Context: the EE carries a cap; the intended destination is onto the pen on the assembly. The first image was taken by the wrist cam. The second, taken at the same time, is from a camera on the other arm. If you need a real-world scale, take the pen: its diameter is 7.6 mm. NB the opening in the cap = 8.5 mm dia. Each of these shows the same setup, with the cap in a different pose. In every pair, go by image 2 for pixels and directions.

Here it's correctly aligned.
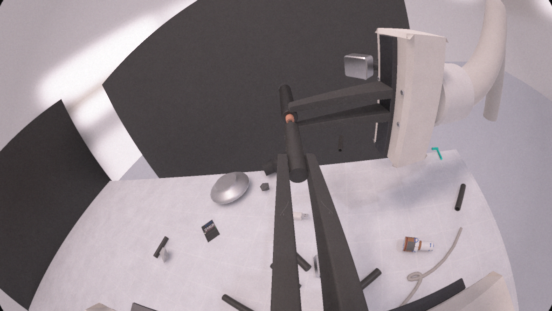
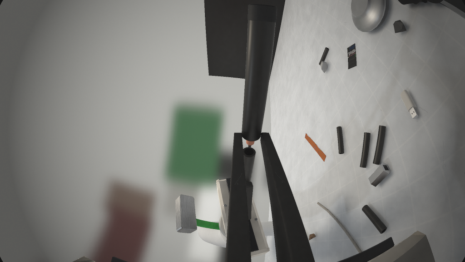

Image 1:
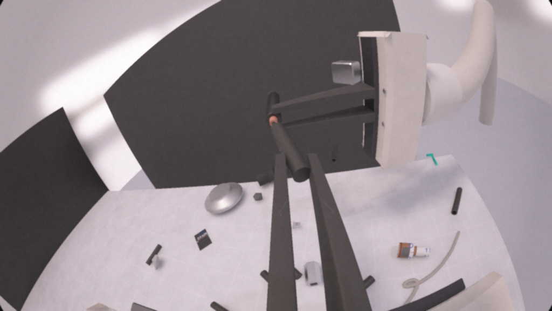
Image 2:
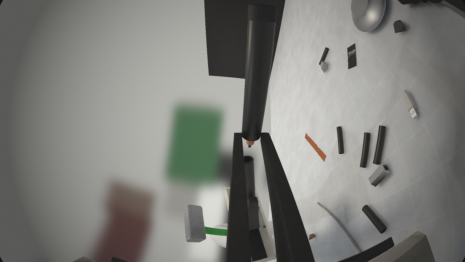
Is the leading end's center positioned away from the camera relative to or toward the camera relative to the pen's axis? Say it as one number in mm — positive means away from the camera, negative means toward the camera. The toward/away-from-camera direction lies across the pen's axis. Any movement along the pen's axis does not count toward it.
-3.9
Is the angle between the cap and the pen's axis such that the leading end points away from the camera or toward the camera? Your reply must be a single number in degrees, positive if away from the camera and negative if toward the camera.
11

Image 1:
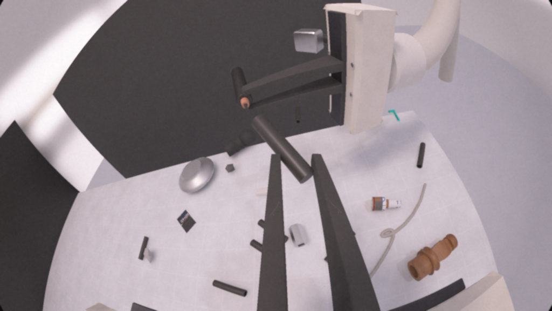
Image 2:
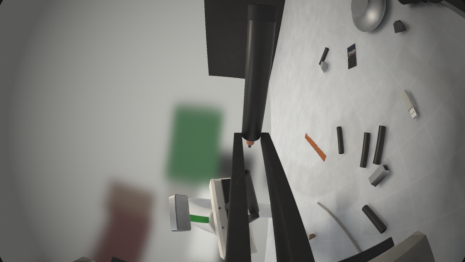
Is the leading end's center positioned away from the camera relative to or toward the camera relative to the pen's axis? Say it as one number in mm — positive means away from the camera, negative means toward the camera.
-6.7
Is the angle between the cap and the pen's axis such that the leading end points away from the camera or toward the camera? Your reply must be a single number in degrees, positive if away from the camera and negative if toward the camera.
17

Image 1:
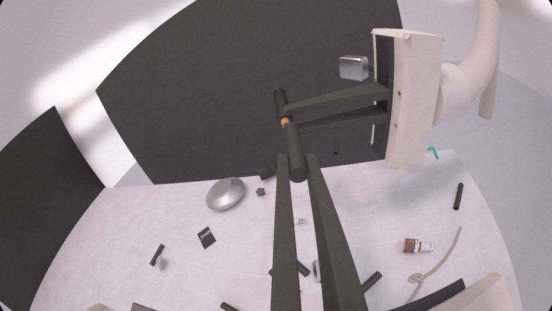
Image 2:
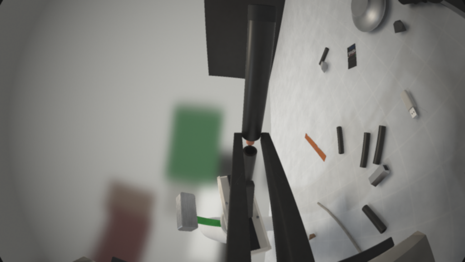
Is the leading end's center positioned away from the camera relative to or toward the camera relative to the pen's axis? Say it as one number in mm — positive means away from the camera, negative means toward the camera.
-3.8
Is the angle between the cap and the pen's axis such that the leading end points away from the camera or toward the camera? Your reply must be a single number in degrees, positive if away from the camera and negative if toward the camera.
-2

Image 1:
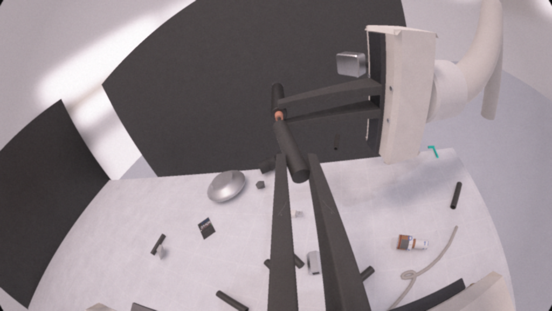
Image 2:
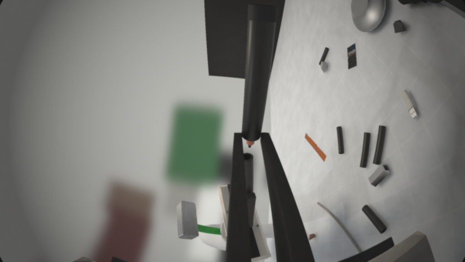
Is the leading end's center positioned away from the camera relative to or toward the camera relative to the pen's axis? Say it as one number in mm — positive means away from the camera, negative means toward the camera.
-0.9
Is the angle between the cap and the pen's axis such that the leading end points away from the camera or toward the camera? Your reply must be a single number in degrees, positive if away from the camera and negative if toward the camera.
10
